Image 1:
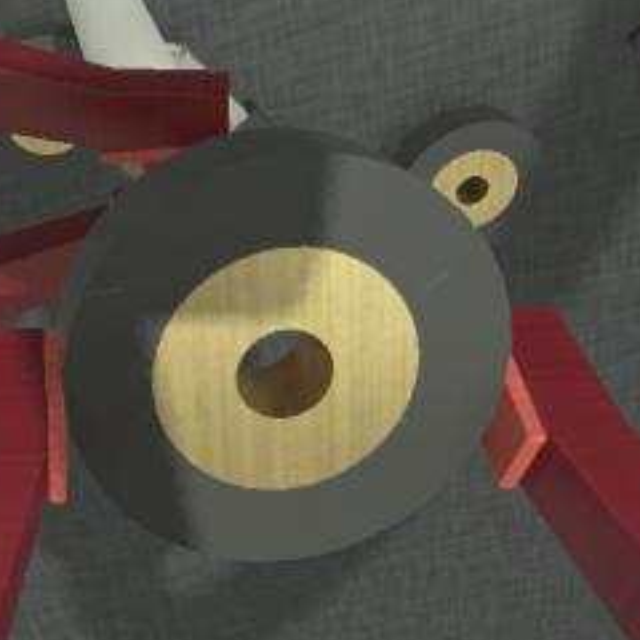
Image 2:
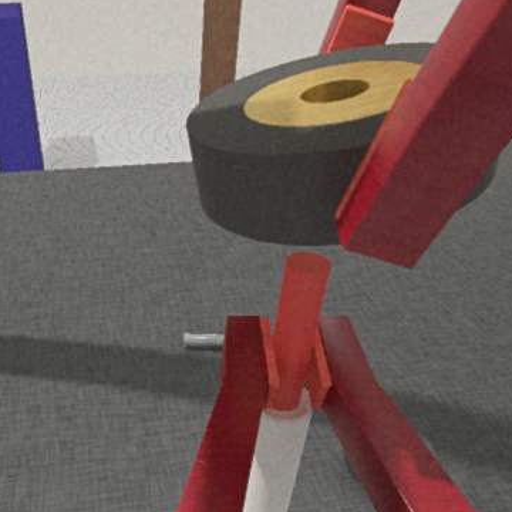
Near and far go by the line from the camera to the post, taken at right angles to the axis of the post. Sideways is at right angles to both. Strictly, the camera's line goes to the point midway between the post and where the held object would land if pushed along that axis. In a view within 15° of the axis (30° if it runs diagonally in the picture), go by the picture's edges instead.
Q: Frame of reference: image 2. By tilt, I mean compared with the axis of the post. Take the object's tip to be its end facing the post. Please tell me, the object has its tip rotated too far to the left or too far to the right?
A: Too far to the right.
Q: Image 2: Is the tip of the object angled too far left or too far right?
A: Too far right
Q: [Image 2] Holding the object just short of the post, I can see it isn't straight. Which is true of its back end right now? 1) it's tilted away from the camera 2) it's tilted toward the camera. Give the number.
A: 2
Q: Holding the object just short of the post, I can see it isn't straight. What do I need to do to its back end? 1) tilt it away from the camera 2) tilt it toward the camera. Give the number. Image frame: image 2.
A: 1
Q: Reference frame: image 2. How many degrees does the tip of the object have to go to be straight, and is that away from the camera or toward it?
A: 5°, toward the camera
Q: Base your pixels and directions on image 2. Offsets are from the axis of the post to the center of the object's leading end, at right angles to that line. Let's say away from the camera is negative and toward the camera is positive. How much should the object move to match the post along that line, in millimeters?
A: +3.5 mm
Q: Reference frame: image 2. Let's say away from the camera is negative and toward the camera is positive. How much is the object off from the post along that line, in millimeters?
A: -3.5 mm
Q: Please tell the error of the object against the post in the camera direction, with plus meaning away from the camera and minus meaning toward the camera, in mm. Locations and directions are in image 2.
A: +3.5 mm
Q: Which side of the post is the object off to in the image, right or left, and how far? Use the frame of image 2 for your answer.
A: Right, 1.9 mm
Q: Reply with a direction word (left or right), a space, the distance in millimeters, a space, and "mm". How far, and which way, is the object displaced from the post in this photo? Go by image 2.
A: right 1.9 mm
